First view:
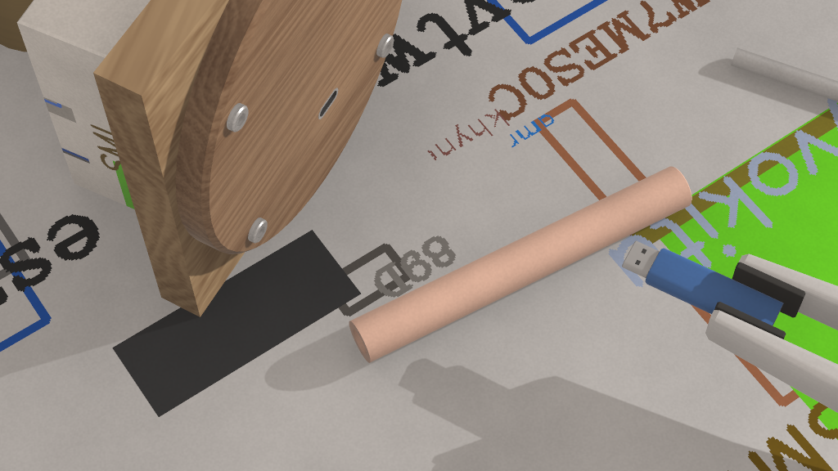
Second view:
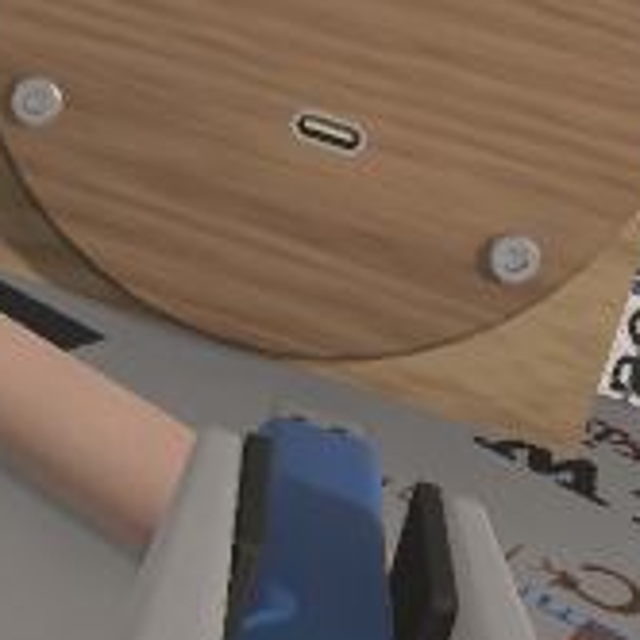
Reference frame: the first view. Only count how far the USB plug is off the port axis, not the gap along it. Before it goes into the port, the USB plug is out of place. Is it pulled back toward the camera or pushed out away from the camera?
Pushed out
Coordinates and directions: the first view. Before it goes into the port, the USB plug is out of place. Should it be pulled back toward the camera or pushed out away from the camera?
Pulled back
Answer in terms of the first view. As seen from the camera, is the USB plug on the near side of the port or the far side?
far
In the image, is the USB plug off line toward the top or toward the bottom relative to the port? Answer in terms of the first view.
Toward the bottom
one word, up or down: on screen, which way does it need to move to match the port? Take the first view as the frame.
up
